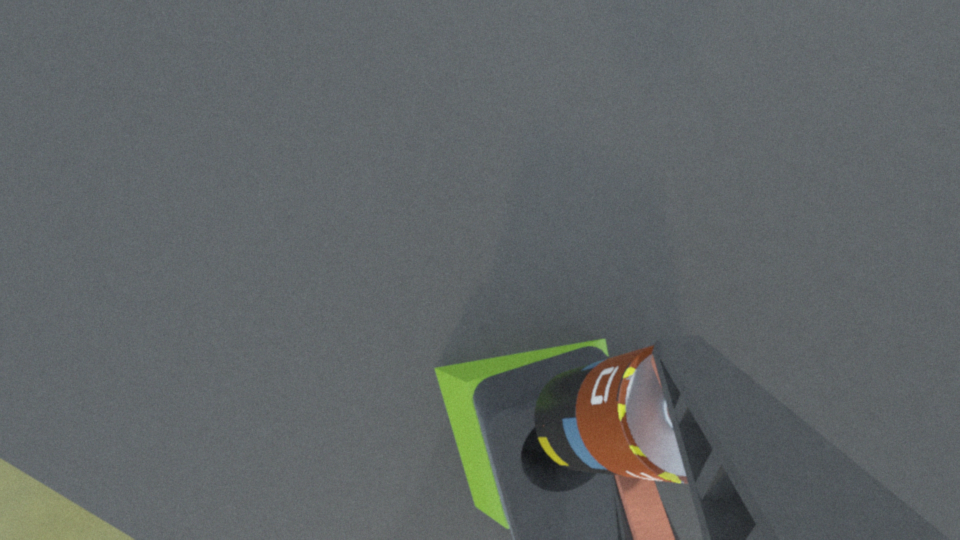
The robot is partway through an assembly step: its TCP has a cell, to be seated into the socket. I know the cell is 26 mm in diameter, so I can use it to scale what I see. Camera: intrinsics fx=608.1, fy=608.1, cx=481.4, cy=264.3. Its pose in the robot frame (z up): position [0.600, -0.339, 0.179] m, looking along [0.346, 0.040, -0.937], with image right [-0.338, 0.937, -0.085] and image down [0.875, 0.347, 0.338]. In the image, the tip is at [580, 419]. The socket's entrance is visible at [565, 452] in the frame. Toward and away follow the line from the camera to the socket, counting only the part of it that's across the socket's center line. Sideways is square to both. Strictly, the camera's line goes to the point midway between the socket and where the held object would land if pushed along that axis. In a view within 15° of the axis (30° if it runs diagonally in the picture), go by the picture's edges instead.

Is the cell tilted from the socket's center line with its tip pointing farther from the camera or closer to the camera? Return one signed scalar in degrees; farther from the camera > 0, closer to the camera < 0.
26
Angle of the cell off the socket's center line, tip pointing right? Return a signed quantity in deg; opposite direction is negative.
-19
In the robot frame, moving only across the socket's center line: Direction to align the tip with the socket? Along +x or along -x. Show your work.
Move right ≈ -8.5 mm, along [-0.74, 0.62, -0.27]
Move farther from the camera ≈ 16.1 mm, along [0.65, 0.75, -0.08]
x: -8.5 × -0.74 + 16.1 × 0.65 = 16.8 mm
Answer: +x
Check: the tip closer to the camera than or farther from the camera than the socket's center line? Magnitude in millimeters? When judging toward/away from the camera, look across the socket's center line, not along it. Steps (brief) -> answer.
Tip at [580, 419], socket at [565, 452]
Gap along the axis ≈ 12.8 mm
Pushed straight in, it lands at [565, 396]
Its miss has a component of 47.4 px closer to the camera
Scale that way ≈ 2.94 px/mm
Offset = 47.4 / 2.94 = 16.1 mm
Answer: closer, 16.1 mm
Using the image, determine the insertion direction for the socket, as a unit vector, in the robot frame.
[0.16, -0.24, -0.96]
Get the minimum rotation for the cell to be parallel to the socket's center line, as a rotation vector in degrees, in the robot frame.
[-6, 30, -8]
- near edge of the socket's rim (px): [544, 419]
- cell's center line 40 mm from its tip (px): [656, 412]
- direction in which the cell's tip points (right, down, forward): [-0.23, 0.27, 0.93]
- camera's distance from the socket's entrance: 18.7 cm
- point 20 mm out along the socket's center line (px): [589, 495]
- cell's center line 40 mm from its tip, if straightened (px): [649, 520]
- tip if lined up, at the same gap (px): [580, 478]
